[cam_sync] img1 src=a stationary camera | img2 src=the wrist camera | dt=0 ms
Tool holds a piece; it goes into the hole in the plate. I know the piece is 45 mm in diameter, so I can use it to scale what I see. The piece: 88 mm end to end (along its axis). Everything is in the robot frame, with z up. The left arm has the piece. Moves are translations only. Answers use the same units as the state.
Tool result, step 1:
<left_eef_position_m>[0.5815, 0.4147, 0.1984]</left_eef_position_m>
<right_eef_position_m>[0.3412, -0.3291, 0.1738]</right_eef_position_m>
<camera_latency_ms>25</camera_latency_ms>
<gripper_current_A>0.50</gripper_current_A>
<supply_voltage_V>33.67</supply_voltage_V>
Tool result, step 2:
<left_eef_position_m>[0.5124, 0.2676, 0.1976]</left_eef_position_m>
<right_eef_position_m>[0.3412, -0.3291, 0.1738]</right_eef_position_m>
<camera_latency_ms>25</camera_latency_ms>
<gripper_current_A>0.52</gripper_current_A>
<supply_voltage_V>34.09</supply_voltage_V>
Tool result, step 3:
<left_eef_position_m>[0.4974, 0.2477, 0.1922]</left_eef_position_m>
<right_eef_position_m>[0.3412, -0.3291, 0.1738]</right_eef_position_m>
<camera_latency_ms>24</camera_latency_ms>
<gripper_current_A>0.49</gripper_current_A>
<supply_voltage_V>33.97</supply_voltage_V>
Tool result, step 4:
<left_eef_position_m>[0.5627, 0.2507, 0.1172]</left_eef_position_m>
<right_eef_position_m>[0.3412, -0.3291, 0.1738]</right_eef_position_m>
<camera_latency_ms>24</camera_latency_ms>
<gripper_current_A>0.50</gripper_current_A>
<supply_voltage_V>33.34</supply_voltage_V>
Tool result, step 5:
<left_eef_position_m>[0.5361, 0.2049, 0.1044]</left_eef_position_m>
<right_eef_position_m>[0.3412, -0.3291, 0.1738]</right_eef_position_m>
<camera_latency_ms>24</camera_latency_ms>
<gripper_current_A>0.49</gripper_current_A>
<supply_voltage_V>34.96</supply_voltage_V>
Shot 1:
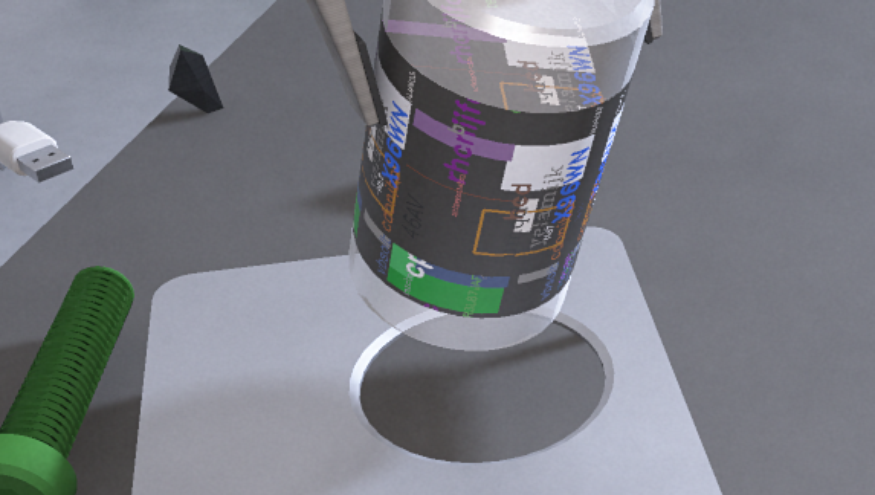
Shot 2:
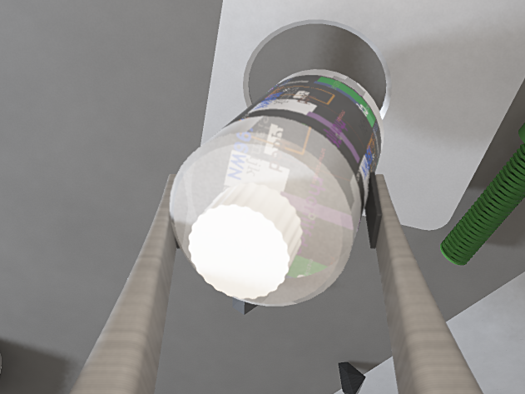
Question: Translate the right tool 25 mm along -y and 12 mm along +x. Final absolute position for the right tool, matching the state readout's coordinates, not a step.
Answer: [0.3532, -0.3541, 0.1738]
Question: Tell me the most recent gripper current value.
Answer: 0.49 A
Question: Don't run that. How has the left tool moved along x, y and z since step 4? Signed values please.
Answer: [-0.0266, -0.0458, -0.0128]
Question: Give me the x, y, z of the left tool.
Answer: [0.5361, 0.2049, 0.1044]
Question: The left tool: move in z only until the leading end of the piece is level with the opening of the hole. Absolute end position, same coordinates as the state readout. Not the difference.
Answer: [0.5361, 0.2049, 0.0787]
